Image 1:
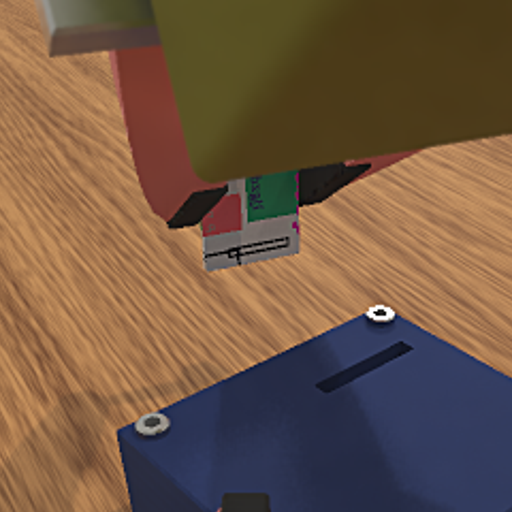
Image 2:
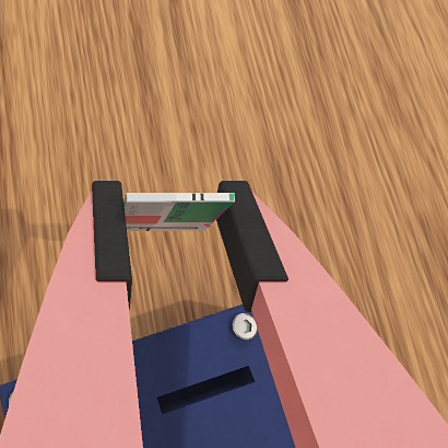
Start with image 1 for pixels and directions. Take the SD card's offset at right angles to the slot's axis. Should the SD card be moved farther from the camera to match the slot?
No

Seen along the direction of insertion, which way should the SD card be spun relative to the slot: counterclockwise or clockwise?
It should be spun counterclockwise.

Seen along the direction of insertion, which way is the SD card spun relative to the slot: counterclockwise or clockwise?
It's spun clockwise.

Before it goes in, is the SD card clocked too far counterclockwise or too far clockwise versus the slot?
clockwise

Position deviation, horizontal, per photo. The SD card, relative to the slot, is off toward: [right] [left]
Left

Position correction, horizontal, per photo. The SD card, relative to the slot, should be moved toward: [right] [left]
Right
